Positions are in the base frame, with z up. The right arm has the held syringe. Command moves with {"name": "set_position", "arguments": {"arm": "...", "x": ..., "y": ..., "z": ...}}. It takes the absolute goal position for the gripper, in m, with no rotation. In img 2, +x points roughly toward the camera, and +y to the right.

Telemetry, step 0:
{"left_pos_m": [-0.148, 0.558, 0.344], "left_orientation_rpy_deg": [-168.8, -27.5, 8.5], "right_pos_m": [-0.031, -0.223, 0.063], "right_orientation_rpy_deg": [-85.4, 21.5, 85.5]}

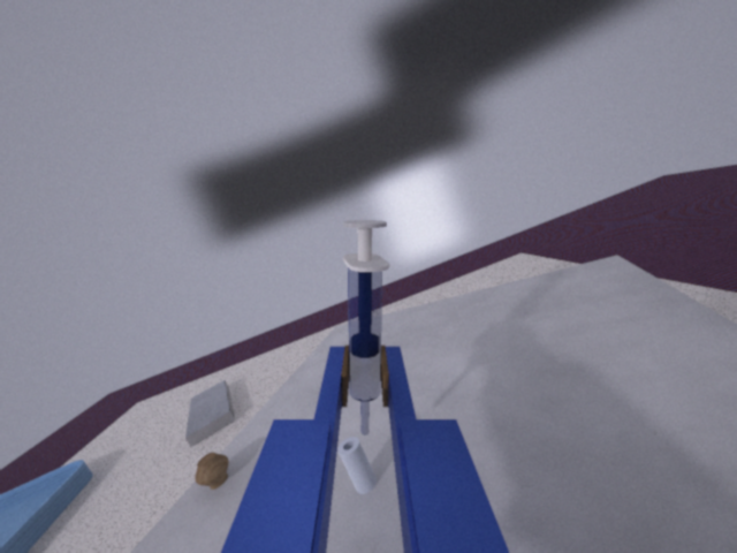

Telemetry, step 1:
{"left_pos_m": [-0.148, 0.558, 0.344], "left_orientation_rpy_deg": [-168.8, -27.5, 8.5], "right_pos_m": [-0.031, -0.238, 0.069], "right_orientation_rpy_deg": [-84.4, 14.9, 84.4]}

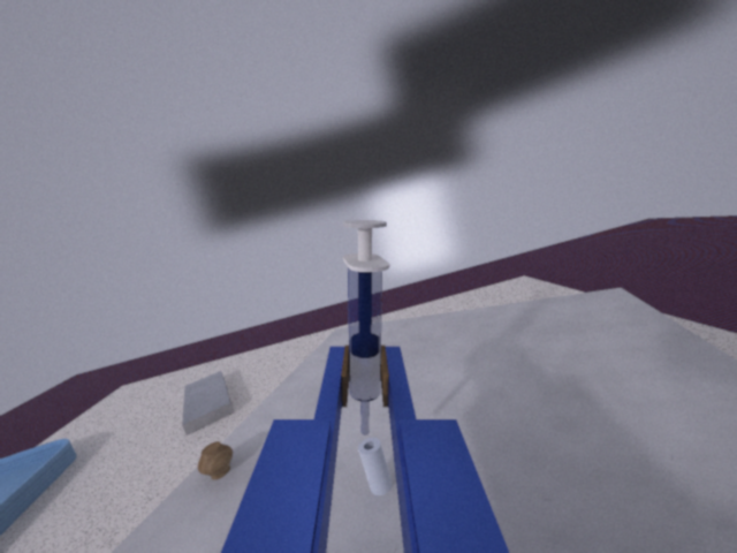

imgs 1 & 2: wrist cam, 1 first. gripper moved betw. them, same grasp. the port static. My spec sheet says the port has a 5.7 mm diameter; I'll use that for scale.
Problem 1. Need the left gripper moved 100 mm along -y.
{"name": "set_position", "arguments": {"arm": "left", "x": -0.148, "y": 0.458, "z": 0.344}}
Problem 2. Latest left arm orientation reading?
[-168.8, -27.5, 8.5]
